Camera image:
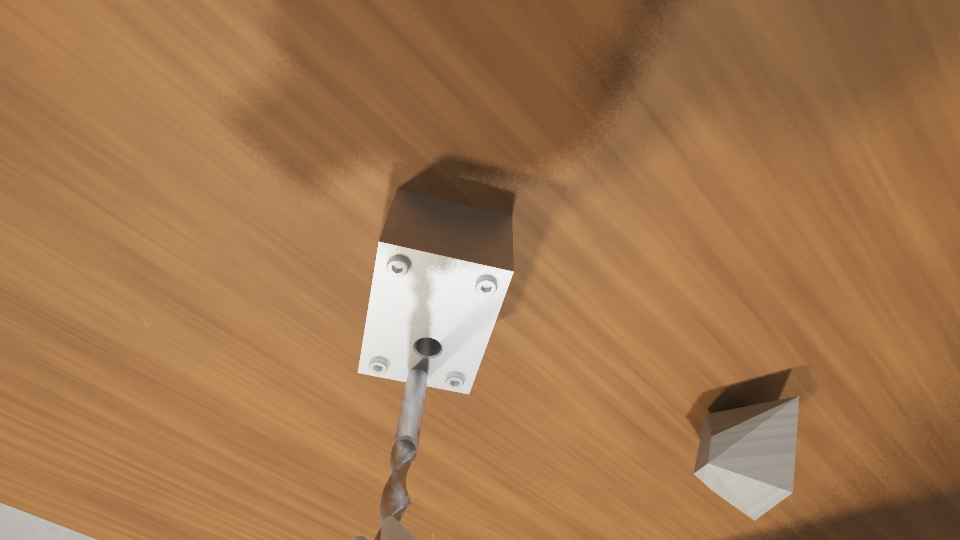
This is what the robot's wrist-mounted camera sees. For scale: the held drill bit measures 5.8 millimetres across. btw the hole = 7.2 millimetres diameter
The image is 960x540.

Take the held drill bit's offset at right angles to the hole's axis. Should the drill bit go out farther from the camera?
No

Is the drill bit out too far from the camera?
Yes

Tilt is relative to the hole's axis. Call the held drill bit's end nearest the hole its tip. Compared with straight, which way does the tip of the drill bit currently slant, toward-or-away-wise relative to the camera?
Away from the camera

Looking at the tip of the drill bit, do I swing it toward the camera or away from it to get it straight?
Toward

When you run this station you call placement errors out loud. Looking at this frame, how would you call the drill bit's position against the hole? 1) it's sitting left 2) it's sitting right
1
